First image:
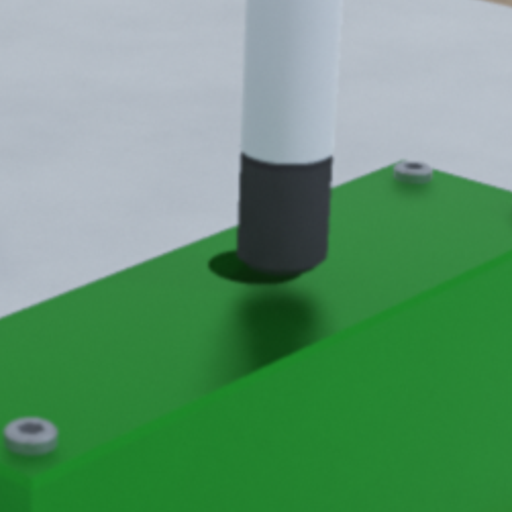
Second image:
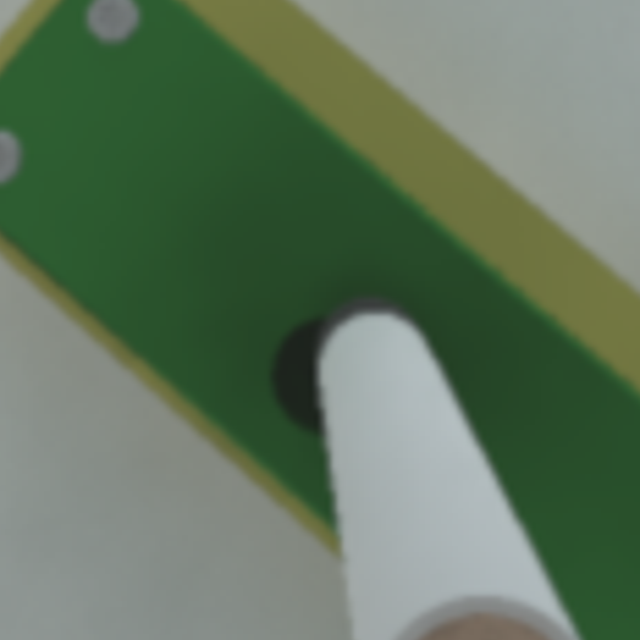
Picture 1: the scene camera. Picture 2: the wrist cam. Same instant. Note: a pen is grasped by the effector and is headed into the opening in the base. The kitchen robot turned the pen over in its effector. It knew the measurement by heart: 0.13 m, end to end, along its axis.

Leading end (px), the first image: (281, 261)
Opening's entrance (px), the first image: (255, 266)
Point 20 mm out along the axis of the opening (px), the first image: (266, 92)
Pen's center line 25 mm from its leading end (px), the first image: (292, 36)
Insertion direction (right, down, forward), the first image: [-0.03, 0.90, 0.43]
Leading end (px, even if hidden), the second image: (369, 351)
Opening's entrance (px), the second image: (327, 376)
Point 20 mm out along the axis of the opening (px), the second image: (329, 408)
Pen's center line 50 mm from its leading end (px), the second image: (402, 455)
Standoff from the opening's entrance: 2.3 mm
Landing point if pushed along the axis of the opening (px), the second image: (368, 348)
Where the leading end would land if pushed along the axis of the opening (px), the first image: (280, 281)
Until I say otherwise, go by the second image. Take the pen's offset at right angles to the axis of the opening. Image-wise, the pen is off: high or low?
High
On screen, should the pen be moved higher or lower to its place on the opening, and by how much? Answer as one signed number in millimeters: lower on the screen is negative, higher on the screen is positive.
-2.6 mm
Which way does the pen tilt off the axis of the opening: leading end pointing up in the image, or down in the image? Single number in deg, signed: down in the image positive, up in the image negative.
-1
